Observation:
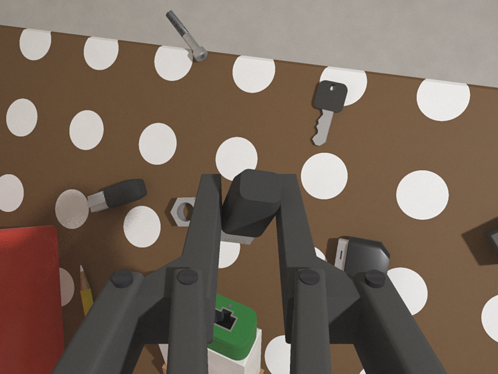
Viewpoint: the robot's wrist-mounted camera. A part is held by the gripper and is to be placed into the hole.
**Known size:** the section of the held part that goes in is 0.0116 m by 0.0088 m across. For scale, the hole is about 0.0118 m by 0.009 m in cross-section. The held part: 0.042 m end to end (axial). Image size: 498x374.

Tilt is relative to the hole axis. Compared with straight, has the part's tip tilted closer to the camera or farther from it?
Farther from the camera.
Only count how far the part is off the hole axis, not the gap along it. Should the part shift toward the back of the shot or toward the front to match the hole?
Toward the back
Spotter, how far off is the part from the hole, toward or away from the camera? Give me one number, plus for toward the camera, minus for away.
+9.0 mm
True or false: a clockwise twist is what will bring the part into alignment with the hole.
True
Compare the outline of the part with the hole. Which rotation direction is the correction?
Clockwise
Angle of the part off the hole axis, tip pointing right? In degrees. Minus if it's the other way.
-10.4
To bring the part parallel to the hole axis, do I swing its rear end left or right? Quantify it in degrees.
left, 10.4 degrees
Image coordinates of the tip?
(234, 234)
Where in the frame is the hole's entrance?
(222, 319)
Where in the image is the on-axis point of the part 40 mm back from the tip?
(259, 189)
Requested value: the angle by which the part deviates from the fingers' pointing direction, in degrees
59.3 degrees
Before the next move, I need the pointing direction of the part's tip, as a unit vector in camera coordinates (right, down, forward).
[-0.20, 0.41, 0.89]
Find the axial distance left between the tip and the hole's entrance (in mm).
86.7 mm
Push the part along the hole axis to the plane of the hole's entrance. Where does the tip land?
(239, 335)
